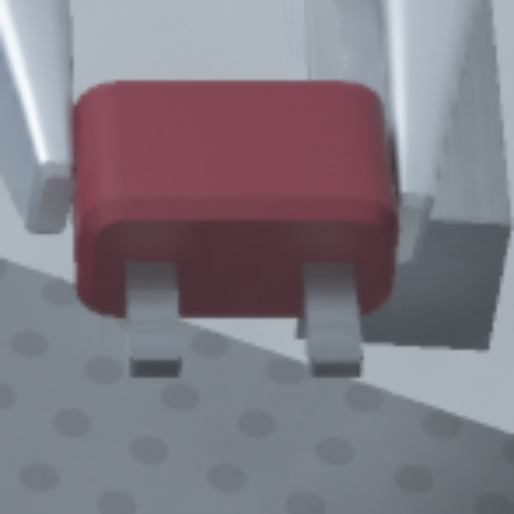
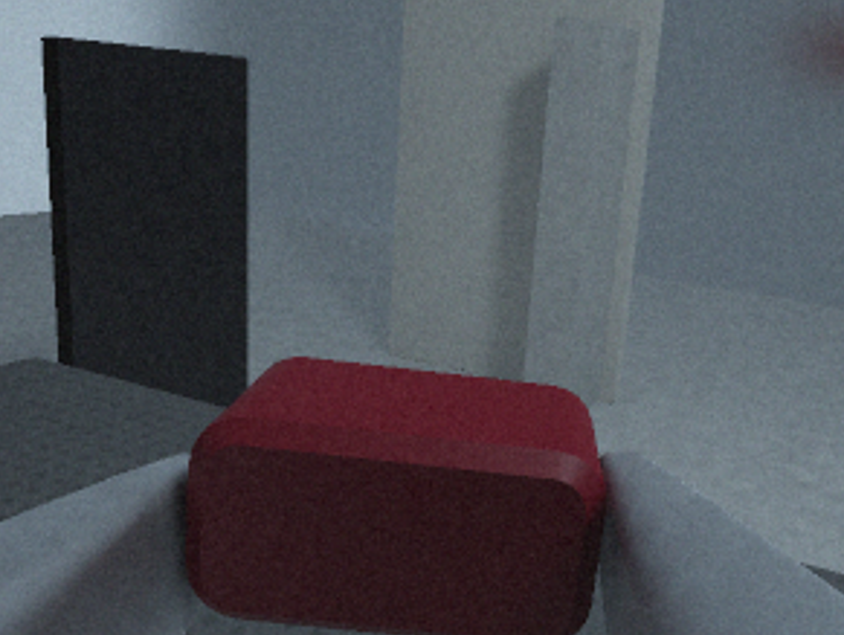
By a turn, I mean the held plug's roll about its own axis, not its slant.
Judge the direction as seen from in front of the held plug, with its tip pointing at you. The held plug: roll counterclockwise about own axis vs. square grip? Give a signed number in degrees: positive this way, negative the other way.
7
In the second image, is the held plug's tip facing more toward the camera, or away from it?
away
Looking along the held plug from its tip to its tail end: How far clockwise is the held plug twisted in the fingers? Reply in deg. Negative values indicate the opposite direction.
-7
